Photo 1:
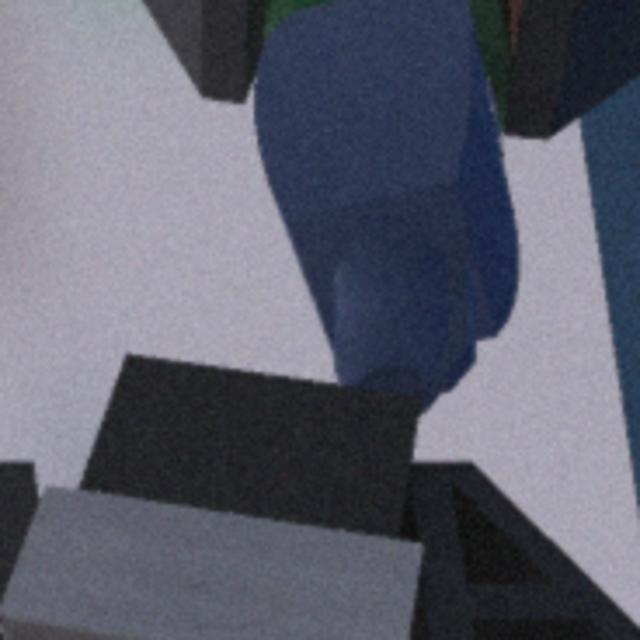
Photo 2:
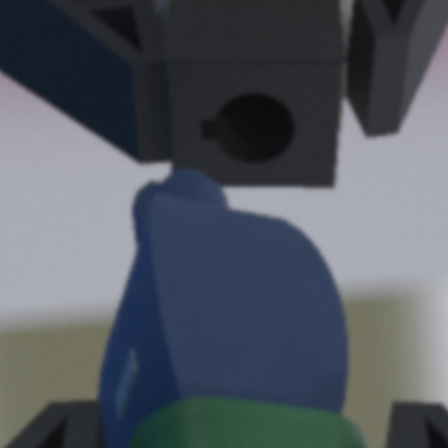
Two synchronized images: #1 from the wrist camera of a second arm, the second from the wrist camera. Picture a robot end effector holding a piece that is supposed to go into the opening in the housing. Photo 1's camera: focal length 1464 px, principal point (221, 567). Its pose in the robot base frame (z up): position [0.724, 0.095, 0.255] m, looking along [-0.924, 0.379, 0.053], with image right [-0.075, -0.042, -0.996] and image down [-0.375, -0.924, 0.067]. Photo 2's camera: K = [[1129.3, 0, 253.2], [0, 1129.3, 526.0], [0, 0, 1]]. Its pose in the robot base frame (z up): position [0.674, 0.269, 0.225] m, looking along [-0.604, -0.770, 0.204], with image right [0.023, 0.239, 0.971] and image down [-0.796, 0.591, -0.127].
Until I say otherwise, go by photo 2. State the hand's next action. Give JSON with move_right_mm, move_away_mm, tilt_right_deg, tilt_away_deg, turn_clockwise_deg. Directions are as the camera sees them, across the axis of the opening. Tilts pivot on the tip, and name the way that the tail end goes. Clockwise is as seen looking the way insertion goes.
{"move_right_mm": 7.7, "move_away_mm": -1.9, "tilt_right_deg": -8, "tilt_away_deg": 1, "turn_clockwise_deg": -19}
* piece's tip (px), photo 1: (394, 395)
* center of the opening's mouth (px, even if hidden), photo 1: (270, 456)
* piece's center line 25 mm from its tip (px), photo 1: (392, 185)
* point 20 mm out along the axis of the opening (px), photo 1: (316, 273)
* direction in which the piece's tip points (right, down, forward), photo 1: [-0.07, 0.79, -0.61]
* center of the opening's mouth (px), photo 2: (254, 129)
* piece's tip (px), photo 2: (184, 192)
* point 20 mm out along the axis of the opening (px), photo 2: (254, 243)
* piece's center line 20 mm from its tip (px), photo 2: (204, 316)
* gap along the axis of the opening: 9.5 mm
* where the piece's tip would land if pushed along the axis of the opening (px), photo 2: (187, 140)
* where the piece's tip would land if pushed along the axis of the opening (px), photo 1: (377, 488)
